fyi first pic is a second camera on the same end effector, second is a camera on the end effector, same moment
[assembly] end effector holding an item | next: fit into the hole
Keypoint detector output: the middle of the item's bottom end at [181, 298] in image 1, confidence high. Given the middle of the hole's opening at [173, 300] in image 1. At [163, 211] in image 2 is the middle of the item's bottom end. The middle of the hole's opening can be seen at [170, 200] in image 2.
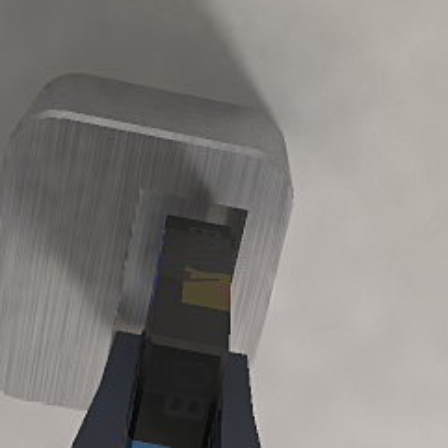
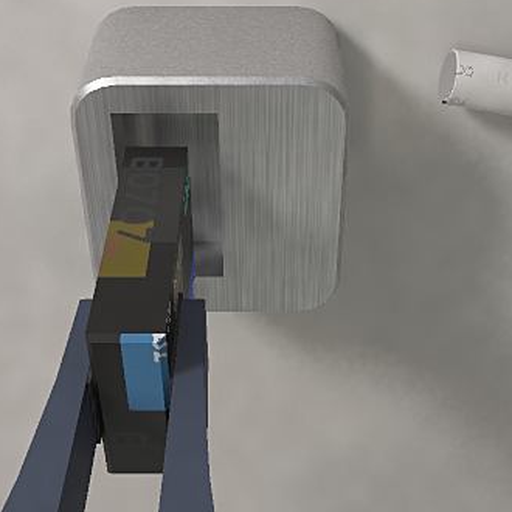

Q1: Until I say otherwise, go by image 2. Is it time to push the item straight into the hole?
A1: Yes. It's lined up and straight, so guide it straight in.
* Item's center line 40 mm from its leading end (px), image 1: [169, 424]
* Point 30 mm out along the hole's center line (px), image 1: [162, 388]
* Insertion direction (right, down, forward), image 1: [0.00, -0.36, 0.93]
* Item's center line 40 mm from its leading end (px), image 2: [137, 387]
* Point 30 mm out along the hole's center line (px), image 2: [154, 322]
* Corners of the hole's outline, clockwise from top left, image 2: [110, 113], [218, 113], [223, 276], [129, 276]
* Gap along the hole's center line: 0.001 m
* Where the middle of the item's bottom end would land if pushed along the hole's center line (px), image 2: [163, 206]
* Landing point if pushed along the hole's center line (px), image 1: [182, 294]
